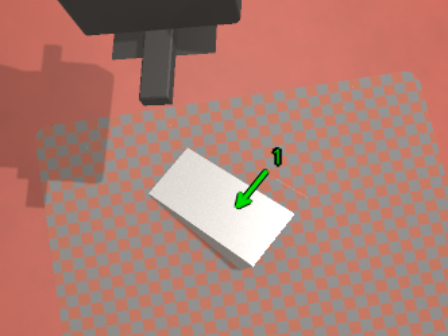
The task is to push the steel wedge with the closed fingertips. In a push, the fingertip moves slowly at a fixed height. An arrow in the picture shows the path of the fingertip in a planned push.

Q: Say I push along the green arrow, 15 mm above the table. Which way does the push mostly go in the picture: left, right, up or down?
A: down

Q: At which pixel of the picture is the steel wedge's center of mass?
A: [229, 216]

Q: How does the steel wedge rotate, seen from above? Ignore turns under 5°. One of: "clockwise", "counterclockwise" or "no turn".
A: no turn
